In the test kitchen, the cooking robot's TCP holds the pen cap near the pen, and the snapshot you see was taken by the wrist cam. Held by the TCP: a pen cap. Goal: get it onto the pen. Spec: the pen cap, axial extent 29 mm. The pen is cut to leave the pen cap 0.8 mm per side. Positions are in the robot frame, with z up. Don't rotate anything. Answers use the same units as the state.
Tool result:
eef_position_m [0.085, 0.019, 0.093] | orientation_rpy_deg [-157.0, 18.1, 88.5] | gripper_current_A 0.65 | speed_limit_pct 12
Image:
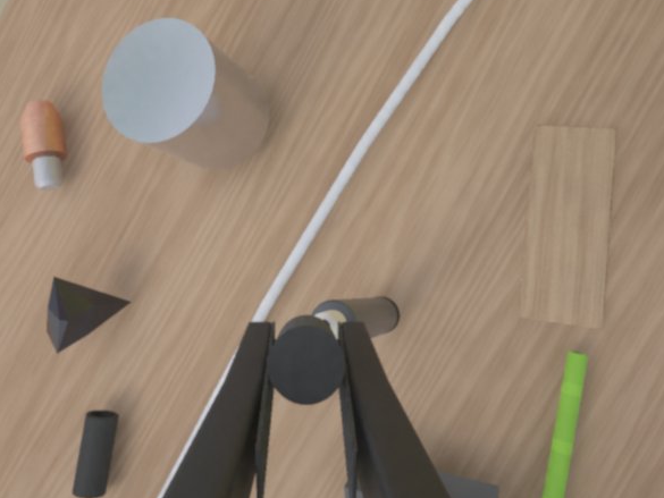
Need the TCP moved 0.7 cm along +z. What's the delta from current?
[0.000, 0.000, 0.007]
